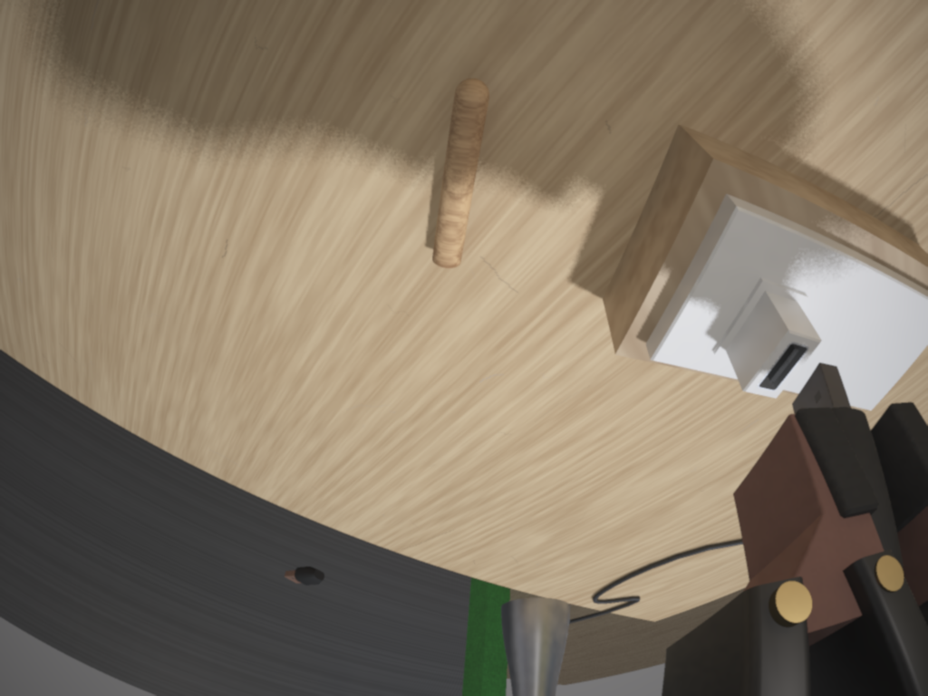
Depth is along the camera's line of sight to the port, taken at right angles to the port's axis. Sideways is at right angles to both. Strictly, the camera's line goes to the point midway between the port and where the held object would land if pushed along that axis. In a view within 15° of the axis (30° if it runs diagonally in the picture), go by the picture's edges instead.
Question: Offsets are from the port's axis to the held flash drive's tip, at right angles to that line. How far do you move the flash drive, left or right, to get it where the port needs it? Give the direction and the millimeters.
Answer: 4 mm left

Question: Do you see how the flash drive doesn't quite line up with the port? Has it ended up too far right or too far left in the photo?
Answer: It's ended up too far right.

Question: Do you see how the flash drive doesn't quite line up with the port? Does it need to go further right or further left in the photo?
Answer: It needs to go further left.

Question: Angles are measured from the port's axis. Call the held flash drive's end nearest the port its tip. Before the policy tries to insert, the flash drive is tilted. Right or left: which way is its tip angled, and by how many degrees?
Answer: Right, 8.5 degrees

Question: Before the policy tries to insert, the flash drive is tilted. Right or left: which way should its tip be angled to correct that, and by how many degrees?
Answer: Left, 8.5 degrees

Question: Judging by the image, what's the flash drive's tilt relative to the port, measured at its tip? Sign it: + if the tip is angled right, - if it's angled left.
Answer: 8.5°

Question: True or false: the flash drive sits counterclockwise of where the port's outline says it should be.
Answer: True.

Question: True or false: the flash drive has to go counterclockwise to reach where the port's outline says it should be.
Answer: False.

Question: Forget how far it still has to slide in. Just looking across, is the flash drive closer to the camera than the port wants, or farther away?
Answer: closer

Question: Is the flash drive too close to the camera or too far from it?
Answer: Too close
